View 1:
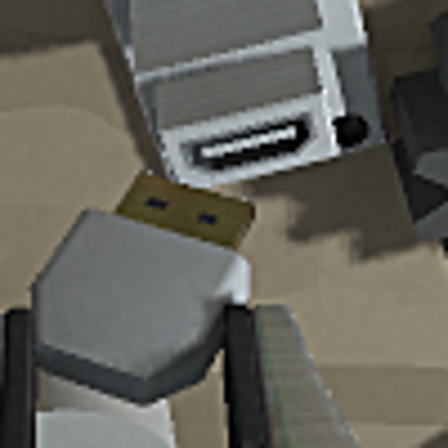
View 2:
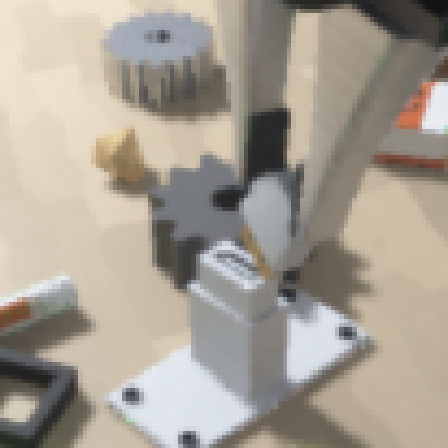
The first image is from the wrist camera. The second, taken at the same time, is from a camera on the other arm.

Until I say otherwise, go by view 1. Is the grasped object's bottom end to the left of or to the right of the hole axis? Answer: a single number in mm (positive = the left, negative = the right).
6.8
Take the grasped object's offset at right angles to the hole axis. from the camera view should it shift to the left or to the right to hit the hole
to the right
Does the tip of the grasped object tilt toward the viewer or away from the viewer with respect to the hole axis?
toward
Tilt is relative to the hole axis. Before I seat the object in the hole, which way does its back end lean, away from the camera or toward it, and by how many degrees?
Away from the camera, by 3 degrees.
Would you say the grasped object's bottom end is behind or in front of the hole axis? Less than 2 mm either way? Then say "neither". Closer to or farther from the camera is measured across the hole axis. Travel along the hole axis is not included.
neither
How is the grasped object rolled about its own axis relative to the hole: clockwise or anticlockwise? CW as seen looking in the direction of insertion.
clockwise
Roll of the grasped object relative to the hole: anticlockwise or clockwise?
clockwise
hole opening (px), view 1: x=250, y=146
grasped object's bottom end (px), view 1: x=197, y=199
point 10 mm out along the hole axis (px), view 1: x=259, y=201
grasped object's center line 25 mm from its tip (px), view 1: x=101, y=357
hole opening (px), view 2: x=238, y=264
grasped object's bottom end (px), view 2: x=258, y=255
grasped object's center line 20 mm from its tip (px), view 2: x=285, y=212
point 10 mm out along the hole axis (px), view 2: x=238, y=233
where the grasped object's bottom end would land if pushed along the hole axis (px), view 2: x=258, y=275
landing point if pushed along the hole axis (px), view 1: x=193, y=163
